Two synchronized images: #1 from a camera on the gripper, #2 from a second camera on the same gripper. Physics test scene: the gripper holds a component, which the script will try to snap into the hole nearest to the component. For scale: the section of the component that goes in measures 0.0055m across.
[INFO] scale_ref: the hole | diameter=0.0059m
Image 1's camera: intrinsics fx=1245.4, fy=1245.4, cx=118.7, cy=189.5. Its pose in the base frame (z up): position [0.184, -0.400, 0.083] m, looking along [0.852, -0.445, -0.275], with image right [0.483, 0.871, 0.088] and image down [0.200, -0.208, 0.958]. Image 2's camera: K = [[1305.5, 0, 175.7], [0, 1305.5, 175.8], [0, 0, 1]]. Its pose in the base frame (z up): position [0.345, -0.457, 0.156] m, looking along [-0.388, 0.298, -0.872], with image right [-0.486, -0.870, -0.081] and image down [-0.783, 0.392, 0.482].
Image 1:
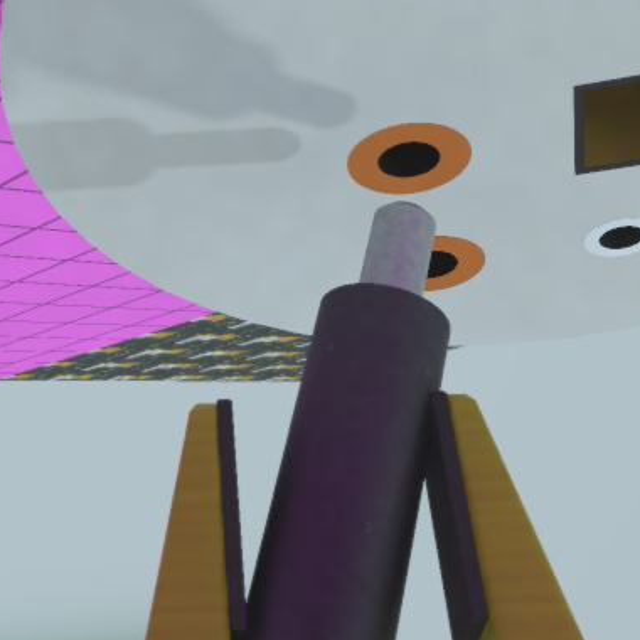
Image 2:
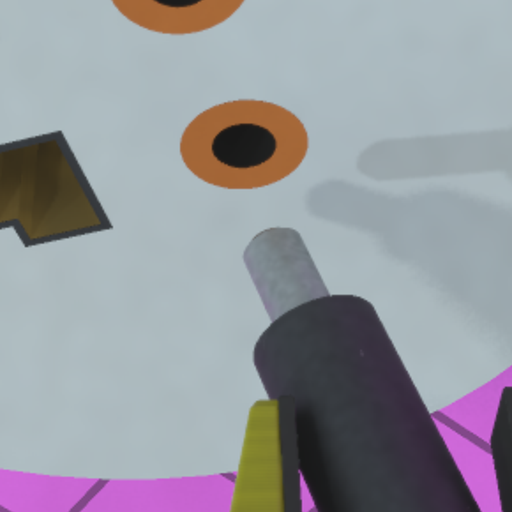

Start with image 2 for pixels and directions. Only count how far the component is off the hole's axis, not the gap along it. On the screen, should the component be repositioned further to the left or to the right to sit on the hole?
It should be repositioned further to the left.
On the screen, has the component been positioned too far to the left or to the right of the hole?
It has been positioned too far to the right.
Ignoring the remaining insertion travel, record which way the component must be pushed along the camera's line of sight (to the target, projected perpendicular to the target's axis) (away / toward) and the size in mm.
Toward, 3.7 mm
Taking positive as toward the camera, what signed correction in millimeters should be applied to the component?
+3.7 mm
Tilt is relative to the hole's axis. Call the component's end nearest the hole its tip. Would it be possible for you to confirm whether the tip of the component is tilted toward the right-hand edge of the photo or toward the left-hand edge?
It is tilted toward the left-hand edge.
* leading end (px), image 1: (406, 214)
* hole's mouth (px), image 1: (408, 159)
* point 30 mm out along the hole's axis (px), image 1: (453, 457)
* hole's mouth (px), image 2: (244, 145)
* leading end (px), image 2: (269, 242)
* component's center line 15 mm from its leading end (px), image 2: (333, 376)
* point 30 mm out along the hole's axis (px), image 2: (264, 431)
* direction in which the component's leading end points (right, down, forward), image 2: [-0.30, -0.69, 0.66]
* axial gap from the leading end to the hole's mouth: 8.5 mm
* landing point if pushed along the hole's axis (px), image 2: (263, 171)
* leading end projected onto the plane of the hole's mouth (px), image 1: (395, 137)
